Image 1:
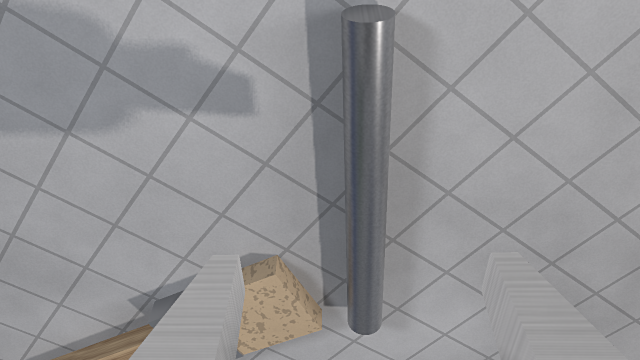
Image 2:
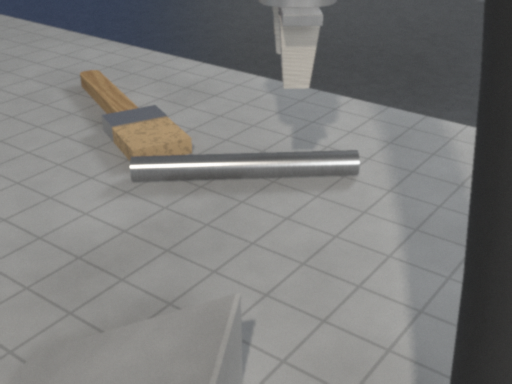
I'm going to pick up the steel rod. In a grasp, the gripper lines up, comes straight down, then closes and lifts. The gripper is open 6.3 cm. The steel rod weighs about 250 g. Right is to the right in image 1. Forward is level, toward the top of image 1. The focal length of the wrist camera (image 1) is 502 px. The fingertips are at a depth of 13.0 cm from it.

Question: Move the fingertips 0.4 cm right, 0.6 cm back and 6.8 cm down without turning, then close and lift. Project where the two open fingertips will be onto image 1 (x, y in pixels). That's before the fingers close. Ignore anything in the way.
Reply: [278, 148] and [447, 145]

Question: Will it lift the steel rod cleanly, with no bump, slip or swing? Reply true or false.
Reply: true

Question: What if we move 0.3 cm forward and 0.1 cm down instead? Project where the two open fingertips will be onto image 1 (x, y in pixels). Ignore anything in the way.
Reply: [242, 261] and [486, 259]

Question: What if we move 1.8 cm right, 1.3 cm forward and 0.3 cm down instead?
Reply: [312, 226] and [567, 223]

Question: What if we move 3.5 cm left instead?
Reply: [107, 271] and [348, 269]

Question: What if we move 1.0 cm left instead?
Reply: [203, 272] and [446, 270]

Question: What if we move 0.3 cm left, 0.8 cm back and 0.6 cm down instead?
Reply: [236, 276] and [464, 274]
